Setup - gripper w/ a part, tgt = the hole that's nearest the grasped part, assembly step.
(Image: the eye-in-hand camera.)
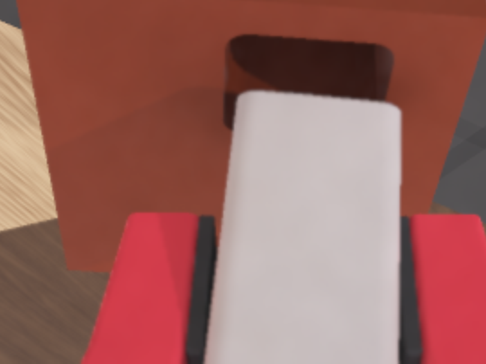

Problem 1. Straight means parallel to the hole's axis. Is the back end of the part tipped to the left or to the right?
left
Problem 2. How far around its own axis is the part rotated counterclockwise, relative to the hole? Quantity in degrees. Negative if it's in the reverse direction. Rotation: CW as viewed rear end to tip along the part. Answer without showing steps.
0
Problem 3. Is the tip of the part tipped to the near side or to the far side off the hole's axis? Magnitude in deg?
Near side, 10°
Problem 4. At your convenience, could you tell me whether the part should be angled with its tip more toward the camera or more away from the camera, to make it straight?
Away
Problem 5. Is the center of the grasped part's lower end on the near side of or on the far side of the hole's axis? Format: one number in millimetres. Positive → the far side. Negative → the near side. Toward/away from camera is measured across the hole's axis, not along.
+5
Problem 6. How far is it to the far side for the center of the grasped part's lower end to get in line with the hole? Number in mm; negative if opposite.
-5
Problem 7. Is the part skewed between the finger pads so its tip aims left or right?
Right
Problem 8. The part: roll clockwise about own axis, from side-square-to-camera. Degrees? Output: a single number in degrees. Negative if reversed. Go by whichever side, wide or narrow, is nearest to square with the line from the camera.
+2
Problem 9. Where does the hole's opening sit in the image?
(305, 91)
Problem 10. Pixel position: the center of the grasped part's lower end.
(314, 129)
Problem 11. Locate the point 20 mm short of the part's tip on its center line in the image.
(305, 271)
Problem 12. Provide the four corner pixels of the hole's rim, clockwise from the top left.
(225, 32), (398, 45), (375, 143), (222, 132)
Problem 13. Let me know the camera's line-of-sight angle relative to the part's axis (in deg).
65°
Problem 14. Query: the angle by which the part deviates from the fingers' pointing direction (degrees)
17°
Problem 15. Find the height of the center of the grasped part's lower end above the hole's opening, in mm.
3 mm
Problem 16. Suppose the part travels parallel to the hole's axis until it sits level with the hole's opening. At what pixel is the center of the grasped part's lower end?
(315, 112)
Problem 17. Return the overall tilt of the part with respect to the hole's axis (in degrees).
11°
